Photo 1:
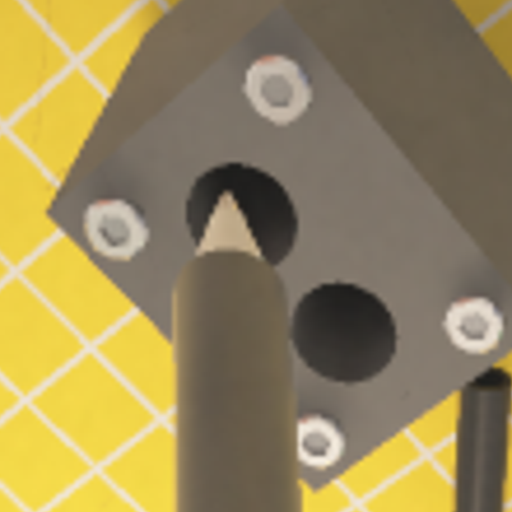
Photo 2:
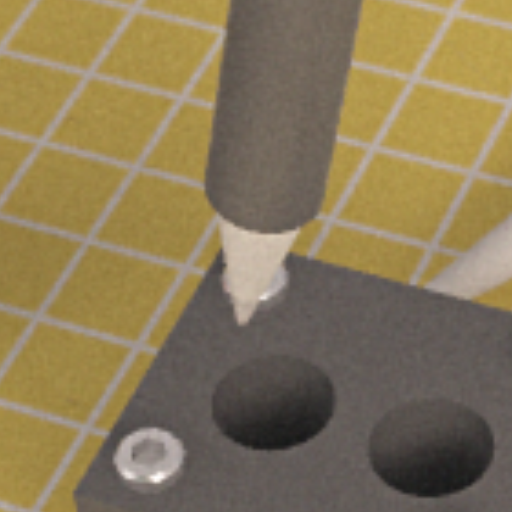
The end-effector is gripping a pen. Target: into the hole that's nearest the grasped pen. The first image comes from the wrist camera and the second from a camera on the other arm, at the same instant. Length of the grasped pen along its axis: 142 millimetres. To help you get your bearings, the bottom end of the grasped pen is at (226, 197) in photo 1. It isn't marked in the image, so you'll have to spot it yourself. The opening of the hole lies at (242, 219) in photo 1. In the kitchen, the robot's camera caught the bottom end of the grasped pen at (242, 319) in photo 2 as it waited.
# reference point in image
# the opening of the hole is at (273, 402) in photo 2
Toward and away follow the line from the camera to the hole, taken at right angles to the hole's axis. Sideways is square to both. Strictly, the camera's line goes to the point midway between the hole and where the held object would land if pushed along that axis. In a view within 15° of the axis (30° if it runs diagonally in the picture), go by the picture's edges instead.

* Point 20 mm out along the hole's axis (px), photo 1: (212, 301)
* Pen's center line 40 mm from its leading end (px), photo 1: (236, 434)
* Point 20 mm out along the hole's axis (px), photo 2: (254, 259)
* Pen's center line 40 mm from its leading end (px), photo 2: (293, 18)
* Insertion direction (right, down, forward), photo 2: [0.05, 0.65, 0.76]
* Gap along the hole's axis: 6.9 mm
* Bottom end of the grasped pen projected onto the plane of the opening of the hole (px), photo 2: (248, 367)
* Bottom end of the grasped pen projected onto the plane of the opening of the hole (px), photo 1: (236, 171)
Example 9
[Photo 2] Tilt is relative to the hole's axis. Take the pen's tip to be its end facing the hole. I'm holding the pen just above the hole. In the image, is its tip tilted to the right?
No
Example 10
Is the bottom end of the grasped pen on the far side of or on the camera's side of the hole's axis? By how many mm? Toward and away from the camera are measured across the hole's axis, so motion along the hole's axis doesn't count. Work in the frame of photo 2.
Far side, 4.8 mm
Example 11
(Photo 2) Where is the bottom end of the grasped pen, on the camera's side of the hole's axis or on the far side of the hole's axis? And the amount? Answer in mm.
Far side, 4.8 mm
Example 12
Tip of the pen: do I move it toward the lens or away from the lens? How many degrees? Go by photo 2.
Toward the lens, 4.0°
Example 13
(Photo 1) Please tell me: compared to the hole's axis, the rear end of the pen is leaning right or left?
Right
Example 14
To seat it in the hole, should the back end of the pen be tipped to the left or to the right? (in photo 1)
left
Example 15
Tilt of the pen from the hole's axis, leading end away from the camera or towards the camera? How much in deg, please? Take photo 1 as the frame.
Towards, 3.3°
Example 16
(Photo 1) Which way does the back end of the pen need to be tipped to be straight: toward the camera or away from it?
The back end needs to be tipped toward the camera.
